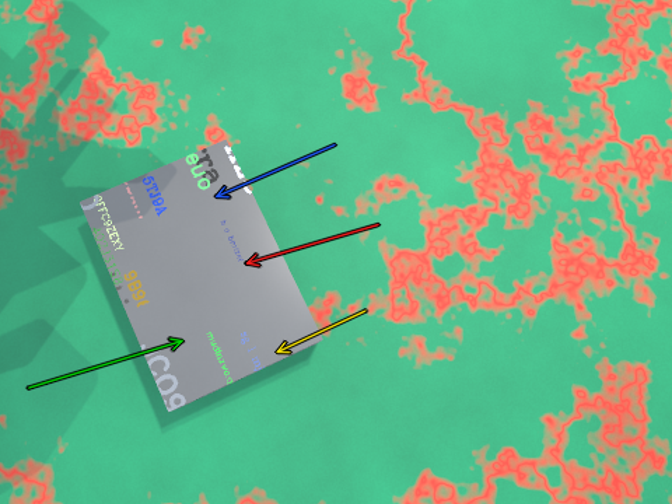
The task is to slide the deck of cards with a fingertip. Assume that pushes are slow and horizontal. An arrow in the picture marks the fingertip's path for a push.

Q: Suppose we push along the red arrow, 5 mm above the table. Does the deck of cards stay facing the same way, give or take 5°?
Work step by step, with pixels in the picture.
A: The push goes from (378, 224) to (247, 263).
In the picture, it goes mostly left.
The center of mass is at (201, 274).
The push's line passes through the center of mass.
Pushing left, through the center of mass, slides it with almost no turn.
Answer: Yes
